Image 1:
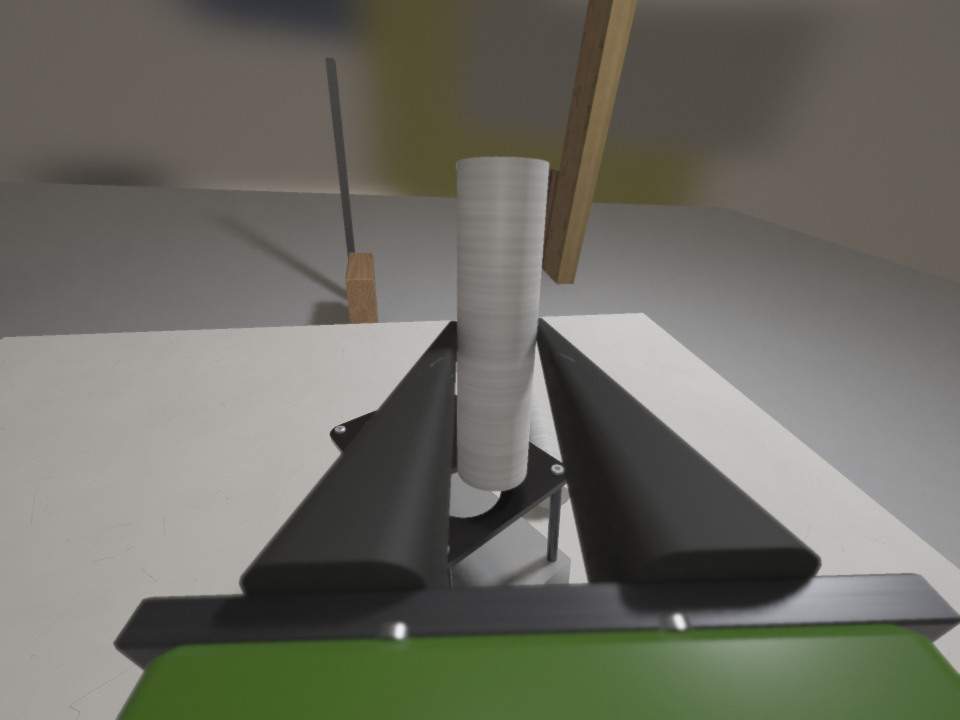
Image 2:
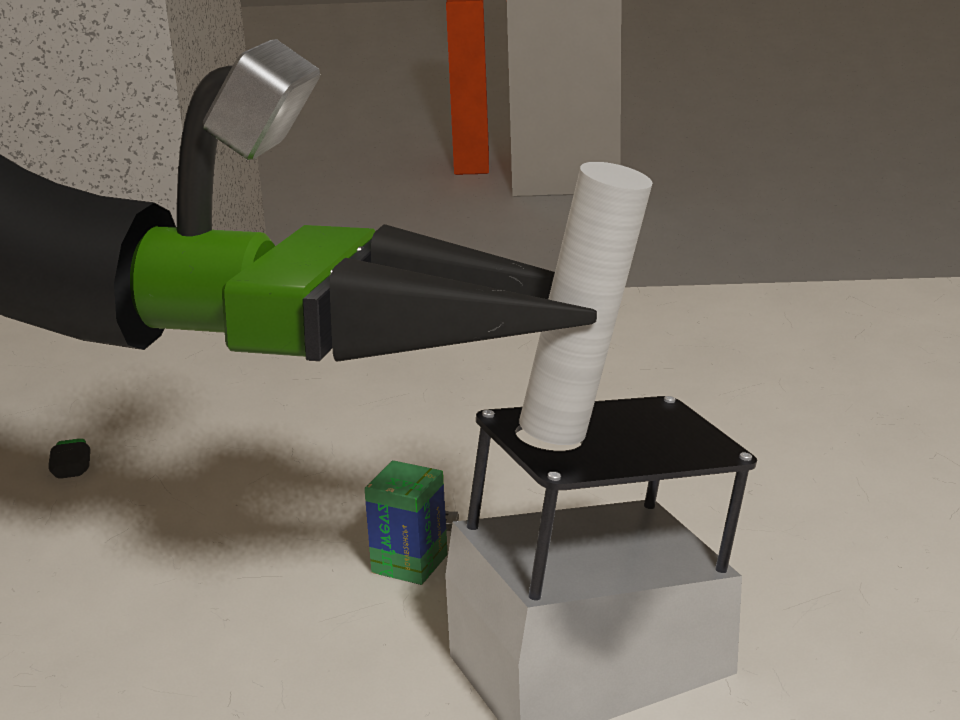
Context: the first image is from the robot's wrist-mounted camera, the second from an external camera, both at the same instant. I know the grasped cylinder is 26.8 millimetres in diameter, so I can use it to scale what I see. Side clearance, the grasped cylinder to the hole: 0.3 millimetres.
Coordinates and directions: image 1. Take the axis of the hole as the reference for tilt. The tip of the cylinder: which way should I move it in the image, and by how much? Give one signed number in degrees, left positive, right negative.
-3°

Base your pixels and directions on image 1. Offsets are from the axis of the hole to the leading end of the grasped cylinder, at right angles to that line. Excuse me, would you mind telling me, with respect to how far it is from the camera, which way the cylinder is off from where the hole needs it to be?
Too far from the camera

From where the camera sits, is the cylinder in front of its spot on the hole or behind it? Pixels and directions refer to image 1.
behind

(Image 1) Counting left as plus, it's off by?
-10.5 mm

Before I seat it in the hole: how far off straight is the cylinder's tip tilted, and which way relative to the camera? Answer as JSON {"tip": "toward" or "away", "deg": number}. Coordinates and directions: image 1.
{"tip": "toward", "deg": 5}

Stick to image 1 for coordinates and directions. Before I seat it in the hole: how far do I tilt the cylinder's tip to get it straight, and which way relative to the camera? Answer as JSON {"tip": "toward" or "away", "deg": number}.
{"tip": "away", "deg": 5}
